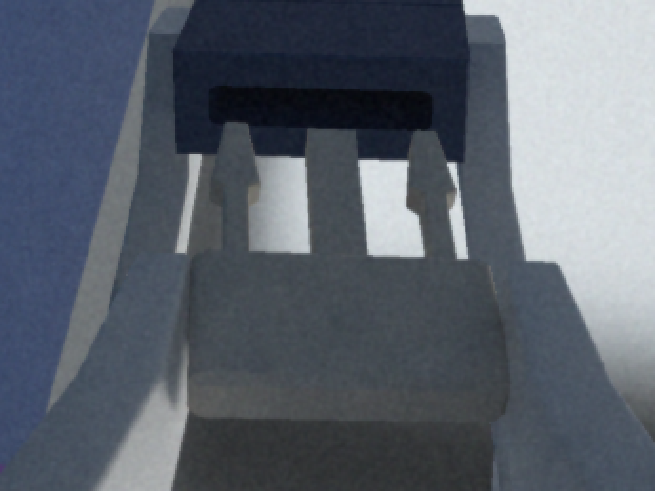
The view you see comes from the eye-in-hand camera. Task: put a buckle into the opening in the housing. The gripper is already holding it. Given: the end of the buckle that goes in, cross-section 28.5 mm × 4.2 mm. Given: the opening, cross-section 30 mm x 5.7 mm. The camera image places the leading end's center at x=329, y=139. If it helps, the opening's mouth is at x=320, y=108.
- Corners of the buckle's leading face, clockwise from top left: x=224, y=121, x=437, y=131, x=431, y=156, x=221, y=146
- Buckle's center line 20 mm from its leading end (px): x=340, y=269
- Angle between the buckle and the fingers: 22°
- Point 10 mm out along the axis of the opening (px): x=316, y=140
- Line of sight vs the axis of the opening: 24°
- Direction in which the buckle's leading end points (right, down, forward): [-0.06, -0.65, 0.76]
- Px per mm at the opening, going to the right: 7.5
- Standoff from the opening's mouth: 17.7 mm
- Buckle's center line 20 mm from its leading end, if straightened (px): x=320, y=219
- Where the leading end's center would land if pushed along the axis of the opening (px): x=335, y=82
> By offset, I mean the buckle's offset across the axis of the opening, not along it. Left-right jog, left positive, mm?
1.6 mm
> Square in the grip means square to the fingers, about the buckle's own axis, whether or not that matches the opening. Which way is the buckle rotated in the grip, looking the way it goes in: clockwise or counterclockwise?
clockwise
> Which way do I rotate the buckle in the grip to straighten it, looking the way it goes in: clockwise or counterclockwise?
counterclockwise
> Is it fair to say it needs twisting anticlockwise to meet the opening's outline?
Yes
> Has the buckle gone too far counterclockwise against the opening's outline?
No
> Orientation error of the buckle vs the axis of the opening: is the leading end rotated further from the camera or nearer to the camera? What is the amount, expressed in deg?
19° nearer
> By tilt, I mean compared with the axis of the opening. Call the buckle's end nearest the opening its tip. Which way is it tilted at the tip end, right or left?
left
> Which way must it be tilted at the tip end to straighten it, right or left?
right
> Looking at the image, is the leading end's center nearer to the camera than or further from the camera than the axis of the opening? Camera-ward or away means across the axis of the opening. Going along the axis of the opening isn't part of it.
Nearer
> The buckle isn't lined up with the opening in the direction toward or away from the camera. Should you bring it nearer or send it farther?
Farther
